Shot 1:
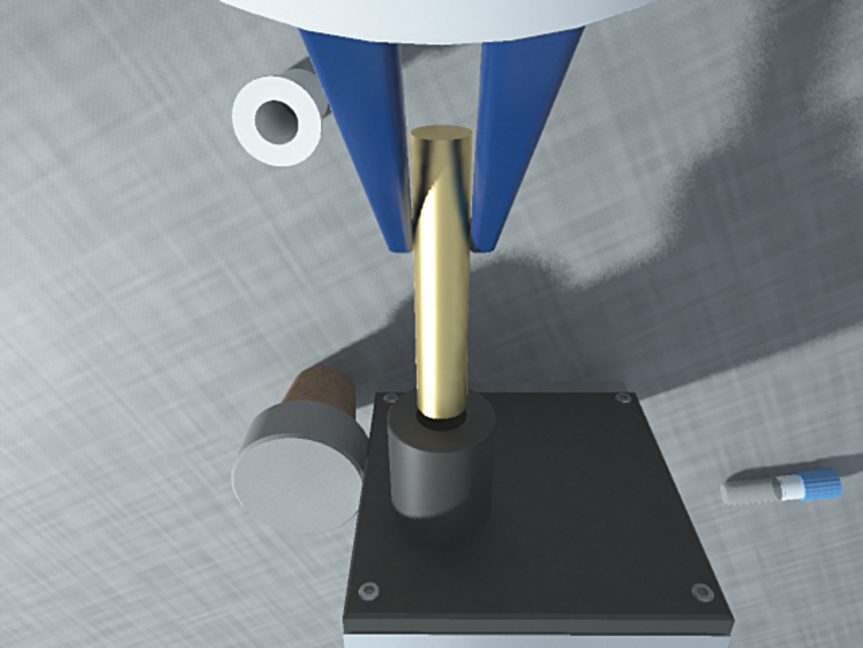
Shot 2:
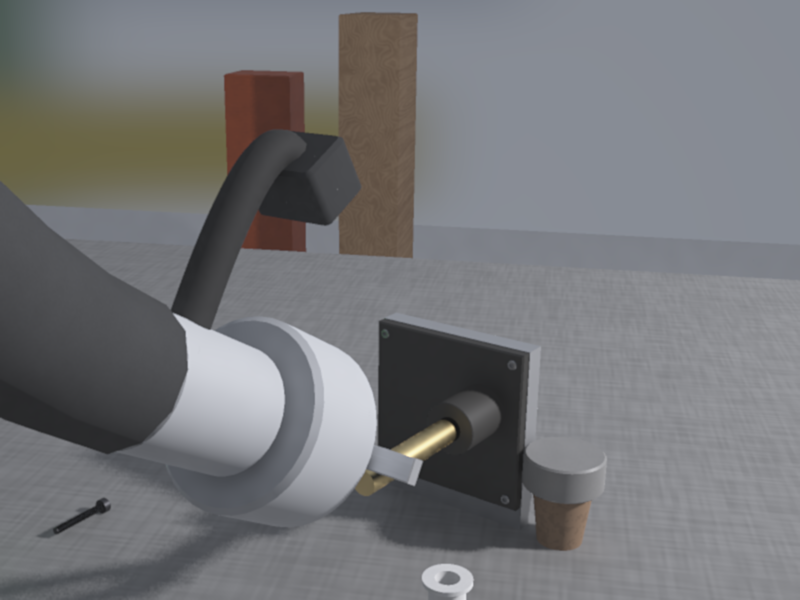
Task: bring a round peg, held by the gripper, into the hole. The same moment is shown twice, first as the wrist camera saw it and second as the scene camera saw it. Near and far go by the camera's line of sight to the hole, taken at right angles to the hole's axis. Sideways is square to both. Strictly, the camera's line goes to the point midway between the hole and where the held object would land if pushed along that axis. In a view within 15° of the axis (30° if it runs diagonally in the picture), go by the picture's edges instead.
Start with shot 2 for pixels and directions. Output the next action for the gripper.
It's lined up and straight, so slide it straight in.
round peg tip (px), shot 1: (442, 402)
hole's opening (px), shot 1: (441, 414)
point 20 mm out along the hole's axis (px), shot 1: (441, 344)
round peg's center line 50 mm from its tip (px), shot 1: (441, 200)
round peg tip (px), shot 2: (444, 431)
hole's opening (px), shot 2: (449, 429)
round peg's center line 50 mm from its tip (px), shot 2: (382, 471)
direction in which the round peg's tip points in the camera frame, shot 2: [0.57, -0.23, 0.78]
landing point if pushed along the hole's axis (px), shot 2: (449, 429)
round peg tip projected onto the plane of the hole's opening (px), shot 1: (442, 414)
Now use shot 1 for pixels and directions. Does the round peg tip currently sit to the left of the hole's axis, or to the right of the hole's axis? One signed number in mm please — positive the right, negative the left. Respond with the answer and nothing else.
0.1
